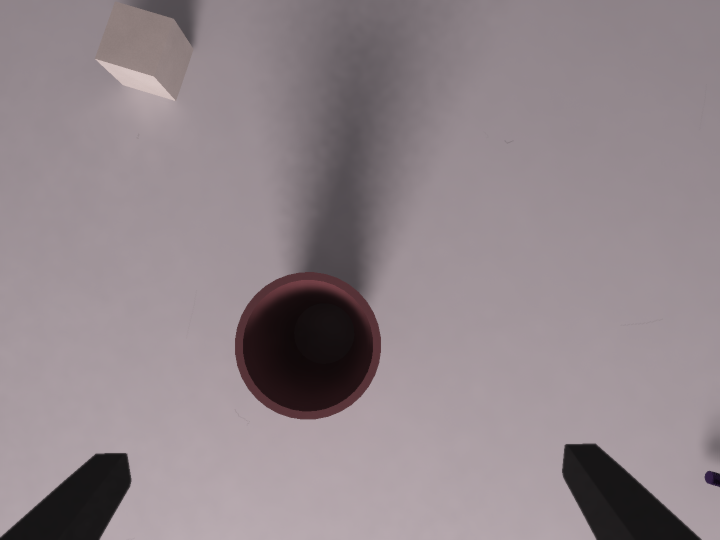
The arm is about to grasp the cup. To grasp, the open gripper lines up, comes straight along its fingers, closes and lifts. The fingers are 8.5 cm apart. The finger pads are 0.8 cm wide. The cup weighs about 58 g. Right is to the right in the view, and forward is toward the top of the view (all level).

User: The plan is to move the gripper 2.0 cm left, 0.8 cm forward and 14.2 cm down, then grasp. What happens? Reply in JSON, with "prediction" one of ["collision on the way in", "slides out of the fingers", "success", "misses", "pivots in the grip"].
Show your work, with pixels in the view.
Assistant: Open fingertips: (222, 357) and (403, 353)
Their height above the table: 8.8 cm
Way in: clear.
The fingers overlap it by 1.9 cm from their tips.
Width at the pads: 6.1 cm
Once gripped, the pads press on it about 10° from head-on.
Weight: about 58 g
Center of mass: (318, 337)
The pads can hold that.
Answer: {"prediction": "success"}

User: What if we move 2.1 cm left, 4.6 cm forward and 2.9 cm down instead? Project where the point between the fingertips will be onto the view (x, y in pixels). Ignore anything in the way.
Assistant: (269, 245)

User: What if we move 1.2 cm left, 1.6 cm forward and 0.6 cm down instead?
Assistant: (290, 373)
